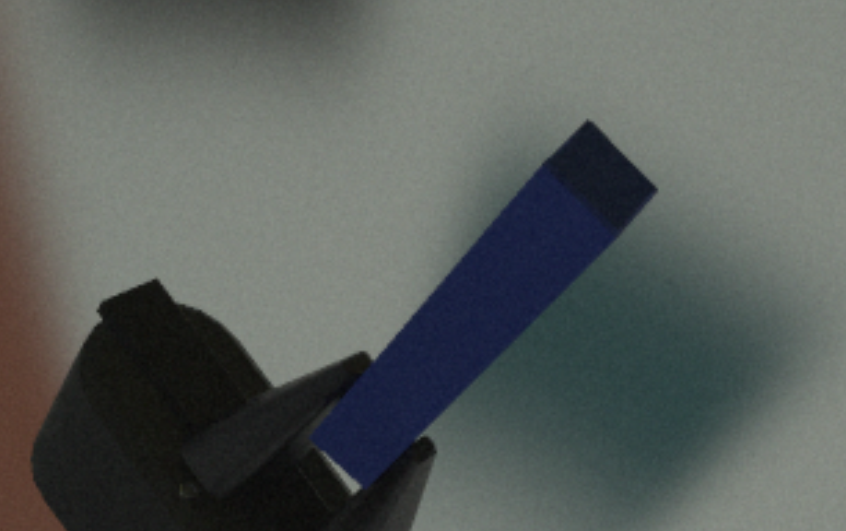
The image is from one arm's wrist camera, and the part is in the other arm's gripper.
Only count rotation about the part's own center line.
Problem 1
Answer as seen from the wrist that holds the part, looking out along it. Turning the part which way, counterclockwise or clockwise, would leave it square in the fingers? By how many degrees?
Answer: Counterclockwise, 12.6°

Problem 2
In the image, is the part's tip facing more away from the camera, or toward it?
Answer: Toward

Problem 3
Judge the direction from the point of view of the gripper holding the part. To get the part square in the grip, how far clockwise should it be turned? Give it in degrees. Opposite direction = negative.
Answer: -12.6

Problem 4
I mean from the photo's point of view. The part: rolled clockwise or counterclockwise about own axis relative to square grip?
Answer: Counterclockwise
